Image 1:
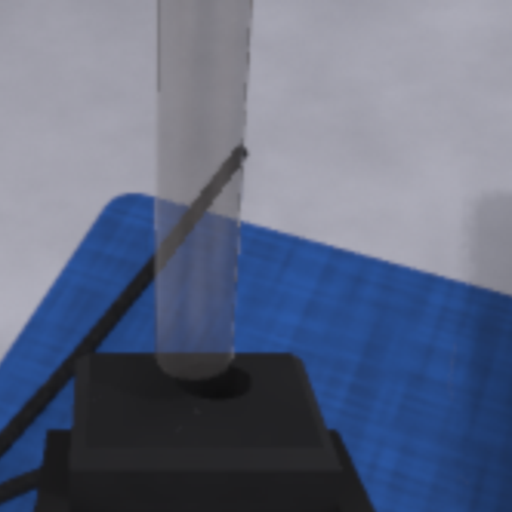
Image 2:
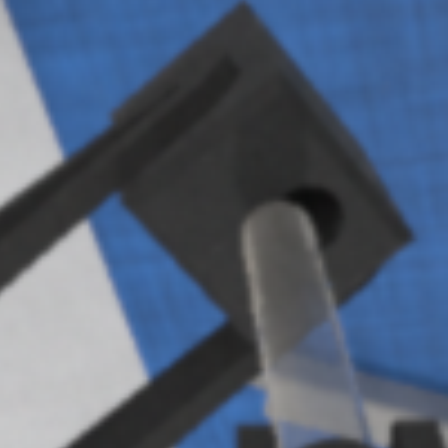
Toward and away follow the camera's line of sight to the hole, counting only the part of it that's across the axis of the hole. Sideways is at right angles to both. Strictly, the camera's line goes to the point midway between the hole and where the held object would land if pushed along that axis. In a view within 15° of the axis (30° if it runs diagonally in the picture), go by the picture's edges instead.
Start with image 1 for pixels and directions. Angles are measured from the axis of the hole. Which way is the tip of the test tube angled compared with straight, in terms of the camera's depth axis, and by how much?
Away from the camera, 3°
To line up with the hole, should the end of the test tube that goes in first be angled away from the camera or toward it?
toward
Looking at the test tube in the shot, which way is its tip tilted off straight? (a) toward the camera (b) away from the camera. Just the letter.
b
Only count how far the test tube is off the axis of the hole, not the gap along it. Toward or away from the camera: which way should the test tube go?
Away from the camera
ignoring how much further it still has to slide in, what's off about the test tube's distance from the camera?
it's too close
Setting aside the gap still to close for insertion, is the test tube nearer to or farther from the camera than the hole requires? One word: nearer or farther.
nearer
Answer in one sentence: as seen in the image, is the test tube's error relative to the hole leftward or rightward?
Its error is leftward.
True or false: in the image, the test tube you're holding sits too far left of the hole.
True
